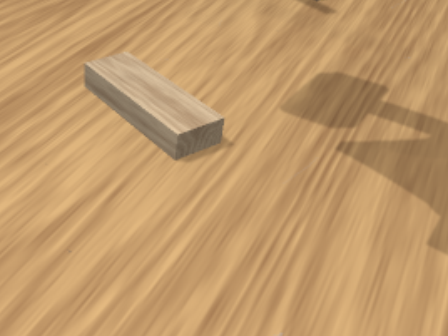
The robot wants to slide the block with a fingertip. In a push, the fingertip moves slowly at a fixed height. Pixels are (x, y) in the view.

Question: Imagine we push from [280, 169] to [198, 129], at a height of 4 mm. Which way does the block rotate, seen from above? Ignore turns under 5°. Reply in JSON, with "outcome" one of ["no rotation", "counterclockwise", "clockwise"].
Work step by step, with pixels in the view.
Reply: In the view, it goes mostly left.
The center of mass is at [148, 100].
The push's line passes through the center of mass.
Pushing left, through the center of mass, slides it with almost no turn.
Answer: {"outcome": "no rotation"}
